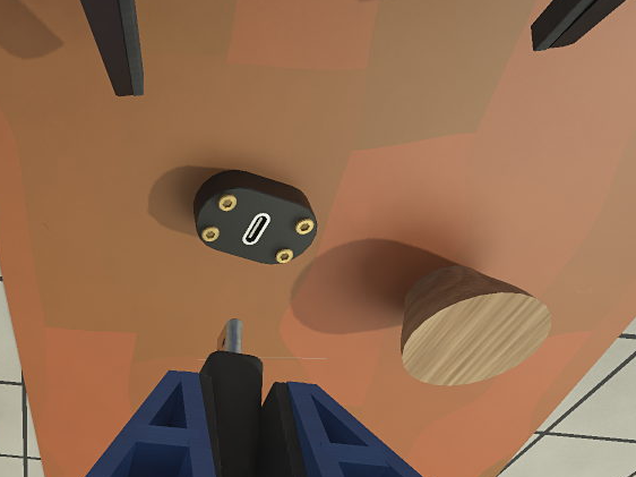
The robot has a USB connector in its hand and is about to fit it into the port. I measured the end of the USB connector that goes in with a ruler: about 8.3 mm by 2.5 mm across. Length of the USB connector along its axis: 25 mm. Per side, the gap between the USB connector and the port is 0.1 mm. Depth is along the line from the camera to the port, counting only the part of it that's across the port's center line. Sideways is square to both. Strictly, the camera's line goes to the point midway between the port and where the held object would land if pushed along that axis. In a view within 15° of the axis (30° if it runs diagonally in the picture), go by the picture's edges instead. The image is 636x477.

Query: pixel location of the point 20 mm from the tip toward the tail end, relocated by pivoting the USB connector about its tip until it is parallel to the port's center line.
[248, 431]

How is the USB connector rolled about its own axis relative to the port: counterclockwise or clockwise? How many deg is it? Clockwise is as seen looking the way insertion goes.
Counterclockwise, 13 deg

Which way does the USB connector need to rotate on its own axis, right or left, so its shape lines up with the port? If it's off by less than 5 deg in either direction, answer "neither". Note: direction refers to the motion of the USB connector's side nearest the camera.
Right

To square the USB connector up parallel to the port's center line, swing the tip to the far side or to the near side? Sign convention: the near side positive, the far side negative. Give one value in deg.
-16

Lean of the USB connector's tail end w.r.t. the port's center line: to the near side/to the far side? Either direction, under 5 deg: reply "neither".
Far side

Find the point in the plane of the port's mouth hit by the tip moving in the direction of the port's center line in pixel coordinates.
[196, 146]

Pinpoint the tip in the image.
[229, 330]

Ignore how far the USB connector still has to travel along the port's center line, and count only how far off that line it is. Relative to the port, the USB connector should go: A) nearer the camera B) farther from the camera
B

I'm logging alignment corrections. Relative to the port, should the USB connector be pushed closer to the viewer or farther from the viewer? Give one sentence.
It should be pushed farther from the viewer.

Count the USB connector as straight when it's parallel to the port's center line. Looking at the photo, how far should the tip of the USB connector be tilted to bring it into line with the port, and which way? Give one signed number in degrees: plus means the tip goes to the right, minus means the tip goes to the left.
-13°

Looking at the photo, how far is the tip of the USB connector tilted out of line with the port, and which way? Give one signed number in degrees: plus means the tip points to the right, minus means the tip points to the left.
13°

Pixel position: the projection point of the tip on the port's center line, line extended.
[311, 423]

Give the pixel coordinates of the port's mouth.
[256, 229]

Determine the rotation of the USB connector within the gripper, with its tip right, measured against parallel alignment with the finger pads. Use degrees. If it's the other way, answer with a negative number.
5
